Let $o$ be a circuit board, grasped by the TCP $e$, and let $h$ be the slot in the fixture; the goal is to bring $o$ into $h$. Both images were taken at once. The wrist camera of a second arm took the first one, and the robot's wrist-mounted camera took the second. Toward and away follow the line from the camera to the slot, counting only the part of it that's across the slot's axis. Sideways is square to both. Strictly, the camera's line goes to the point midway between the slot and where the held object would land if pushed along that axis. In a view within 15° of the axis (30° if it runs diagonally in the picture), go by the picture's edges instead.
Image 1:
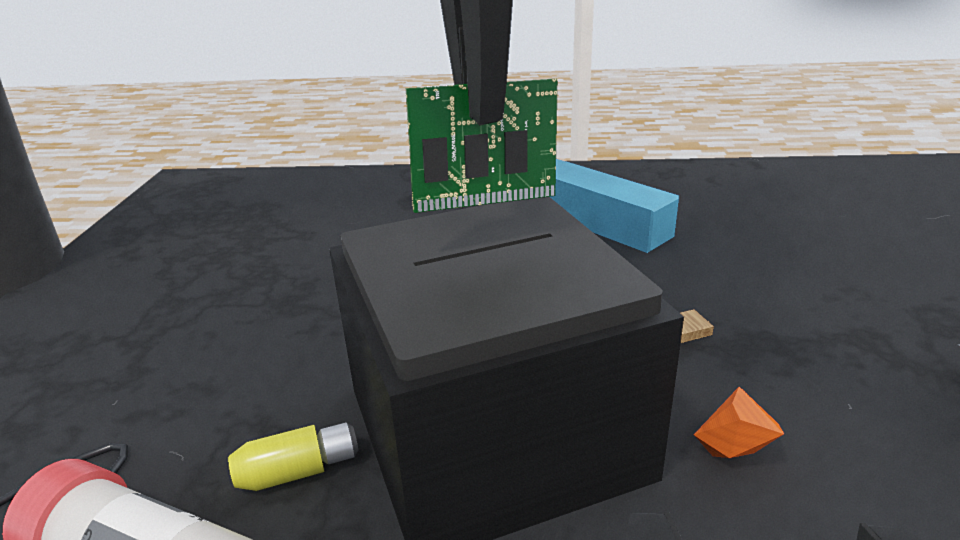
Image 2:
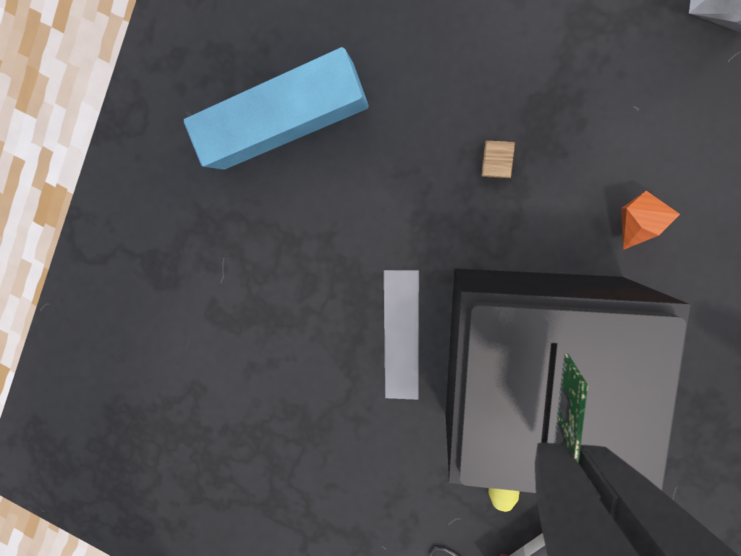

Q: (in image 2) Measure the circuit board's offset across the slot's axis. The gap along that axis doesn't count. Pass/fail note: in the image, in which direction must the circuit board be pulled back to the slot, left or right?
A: Left
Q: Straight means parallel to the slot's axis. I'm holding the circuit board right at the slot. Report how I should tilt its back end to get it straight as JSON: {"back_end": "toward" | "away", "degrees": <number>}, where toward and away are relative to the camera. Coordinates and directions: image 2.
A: {"back_end": "away", "degrees": 7}
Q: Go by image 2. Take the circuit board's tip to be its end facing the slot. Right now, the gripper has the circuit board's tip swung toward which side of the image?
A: Right
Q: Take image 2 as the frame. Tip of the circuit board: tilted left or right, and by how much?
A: Right by 4°
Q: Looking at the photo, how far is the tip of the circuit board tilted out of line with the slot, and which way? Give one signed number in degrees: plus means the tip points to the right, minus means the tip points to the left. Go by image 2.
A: 4°
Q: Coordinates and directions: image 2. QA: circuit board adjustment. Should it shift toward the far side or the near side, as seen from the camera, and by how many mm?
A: Far side, 1.0 mm
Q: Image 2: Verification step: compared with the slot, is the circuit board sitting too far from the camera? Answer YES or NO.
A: NO
